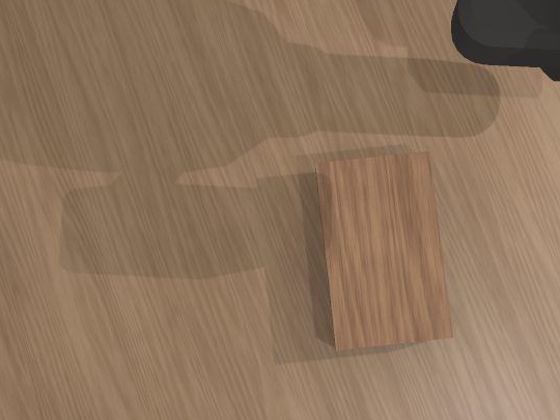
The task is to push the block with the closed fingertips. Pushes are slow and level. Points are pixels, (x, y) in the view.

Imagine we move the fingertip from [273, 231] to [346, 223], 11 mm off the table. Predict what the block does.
It slides, and turns clockwise by about 20° (seen from above).
